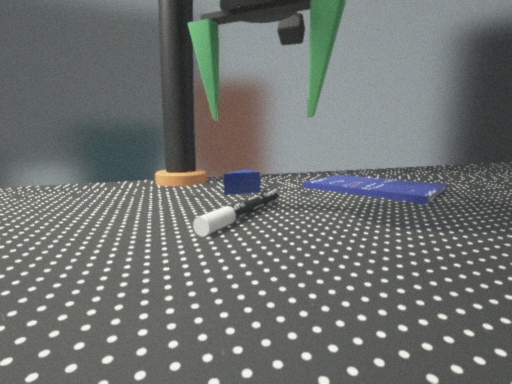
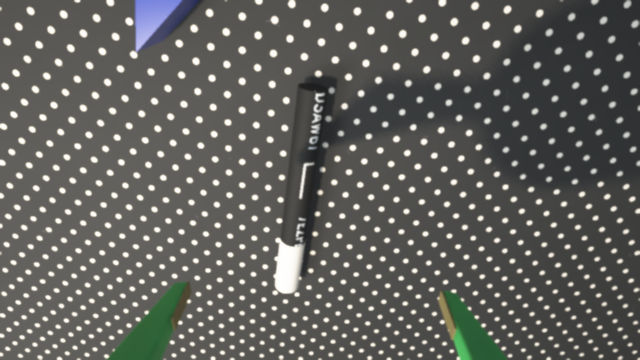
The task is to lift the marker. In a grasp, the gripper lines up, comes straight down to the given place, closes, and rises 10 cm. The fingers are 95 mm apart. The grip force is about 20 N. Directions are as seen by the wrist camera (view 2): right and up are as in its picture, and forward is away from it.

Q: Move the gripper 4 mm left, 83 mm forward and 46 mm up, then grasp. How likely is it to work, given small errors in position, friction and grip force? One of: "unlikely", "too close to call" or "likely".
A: likely

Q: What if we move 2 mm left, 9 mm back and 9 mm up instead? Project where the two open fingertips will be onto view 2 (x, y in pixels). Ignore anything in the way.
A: (175, 268) and (441, 277)

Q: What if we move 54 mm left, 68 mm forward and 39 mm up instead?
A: (136, 183) and (305, 189)

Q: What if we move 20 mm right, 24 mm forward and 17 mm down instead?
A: (254, 309) and (467, 317)

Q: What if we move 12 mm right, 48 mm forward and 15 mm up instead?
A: (247, 230) and (433, 237)

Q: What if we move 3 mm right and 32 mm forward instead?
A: (221, 266) and (424, 273)

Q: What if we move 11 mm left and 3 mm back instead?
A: (159, 289) and (413, 297)

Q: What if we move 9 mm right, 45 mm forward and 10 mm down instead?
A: (239, 282) and (429, 288)
